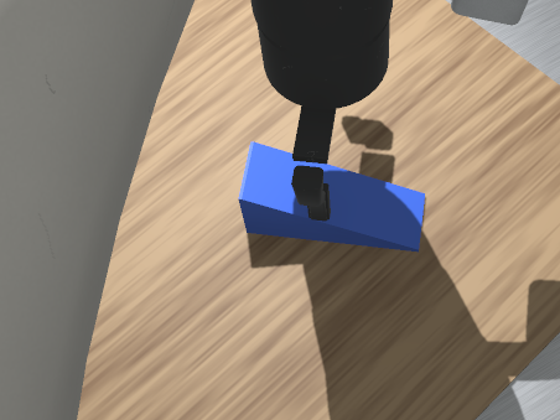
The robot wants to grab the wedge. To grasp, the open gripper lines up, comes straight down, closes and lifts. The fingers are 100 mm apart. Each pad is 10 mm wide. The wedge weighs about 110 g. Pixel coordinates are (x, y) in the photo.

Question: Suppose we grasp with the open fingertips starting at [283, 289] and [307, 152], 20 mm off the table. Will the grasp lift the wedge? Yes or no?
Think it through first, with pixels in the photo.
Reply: Way in: clear.
The fingers overlap it by 15 mm from their tips.
Width at the pads: 42 mm
Once gripped, the pads press on it head-on.
Weight: about 110 g
Center of mass: [310, 200], 7 mm horizontally from the middle of where it's gripped
The pads can hold that.
Answer: Yes
